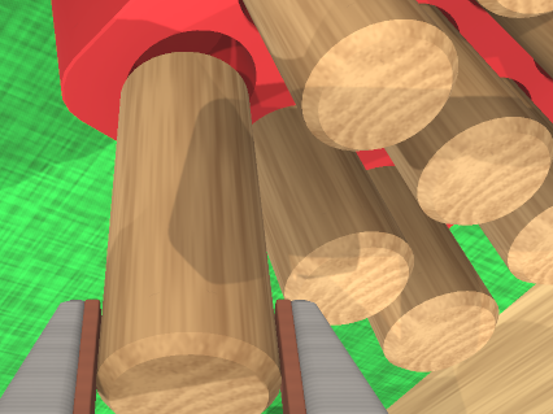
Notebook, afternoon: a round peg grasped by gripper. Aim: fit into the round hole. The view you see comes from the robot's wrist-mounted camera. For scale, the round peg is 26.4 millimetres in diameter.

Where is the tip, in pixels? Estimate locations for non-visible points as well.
(184, 95)
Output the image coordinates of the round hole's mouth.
(191, 86)
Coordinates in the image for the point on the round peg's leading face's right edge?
(237, 85)
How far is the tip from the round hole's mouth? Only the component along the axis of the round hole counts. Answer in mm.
3.2 mm
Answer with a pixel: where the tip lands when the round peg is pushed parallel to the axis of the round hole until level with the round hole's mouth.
(181, 86)
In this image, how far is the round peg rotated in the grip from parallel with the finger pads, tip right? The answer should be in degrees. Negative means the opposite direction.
0
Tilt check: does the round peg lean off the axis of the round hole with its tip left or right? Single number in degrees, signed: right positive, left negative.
+11
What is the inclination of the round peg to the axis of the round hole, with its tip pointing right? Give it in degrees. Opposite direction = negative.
+11
